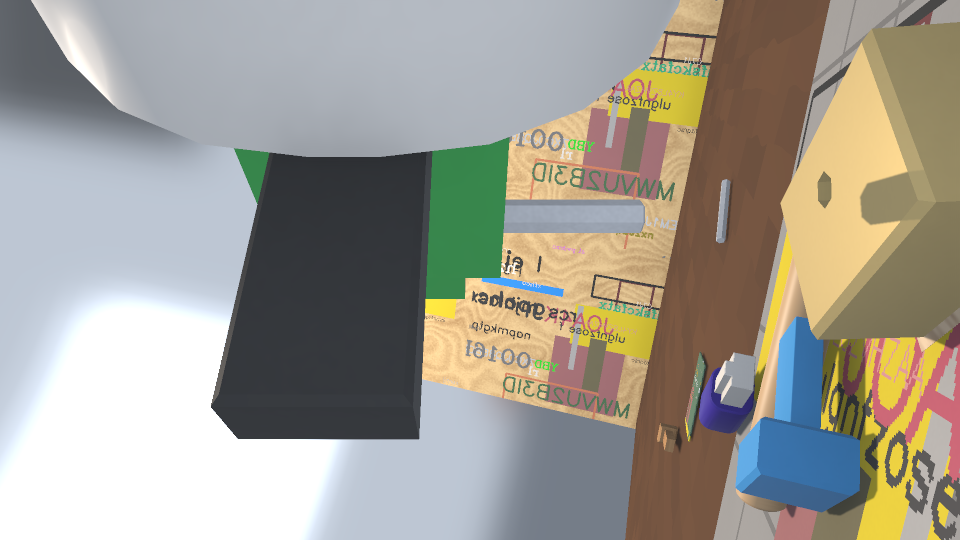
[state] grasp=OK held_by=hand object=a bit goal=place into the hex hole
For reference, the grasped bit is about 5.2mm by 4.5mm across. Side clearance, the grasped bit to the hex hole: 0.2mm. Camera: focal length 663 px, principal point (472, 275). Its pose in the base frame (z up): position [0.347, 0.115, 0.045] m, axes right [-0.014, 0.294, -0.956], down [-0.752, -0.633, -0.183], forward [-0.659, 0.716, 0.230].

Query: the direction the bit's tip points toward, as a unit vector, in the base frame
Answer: [-0.01, 0.29, -0.96]
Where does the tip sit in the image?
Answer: (641, 216)
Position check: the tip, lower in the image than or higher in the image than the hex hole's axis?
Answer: lower
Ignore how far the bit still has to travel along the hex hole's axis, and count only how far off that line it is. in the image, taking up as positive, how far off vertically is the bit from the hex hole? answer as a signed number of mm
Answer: -2.6 mm
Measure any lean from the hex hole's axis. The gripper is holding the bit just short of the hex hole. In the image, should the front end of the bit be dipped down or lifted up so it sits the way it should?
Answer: up
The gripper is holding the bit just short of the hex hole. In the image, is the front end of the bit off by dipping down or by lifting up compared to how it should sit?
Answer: down
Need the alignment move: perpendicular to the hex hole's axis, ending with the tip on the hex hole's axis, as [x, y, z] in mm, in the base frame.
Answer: [3.5, -0.4, 0.2]
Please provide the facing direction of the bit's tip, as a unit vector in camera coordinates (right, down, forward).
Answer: [1.00, 0.00, 0.00]
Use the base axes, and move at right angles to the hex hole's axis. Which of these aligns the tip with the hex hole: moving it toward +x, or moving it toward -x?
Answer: +x
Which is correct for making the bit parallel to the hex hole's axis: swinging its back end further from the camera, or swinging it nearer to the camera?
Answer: further
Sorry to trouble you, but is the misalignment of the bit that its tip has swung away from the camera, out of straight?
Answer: Yes
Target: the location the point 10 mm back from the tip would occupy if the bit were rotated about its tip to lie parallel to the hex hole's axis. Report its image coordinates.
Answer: (576, 219)
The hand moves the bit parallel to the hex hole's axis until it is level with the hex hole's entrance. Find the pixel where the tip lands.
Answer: (817, 208)
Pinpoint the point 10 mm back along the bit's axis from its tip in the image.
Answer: (576, 216)
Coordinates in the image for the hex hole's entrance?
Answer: (824, 189)
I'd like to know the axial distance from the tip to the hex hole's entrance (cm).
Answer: 2.58
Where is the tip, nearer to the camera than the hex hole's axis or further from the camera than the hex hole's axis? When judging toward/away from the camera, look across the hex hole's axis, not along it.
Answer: further
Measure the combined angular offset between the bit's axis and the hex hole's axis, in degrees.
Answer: 6.8
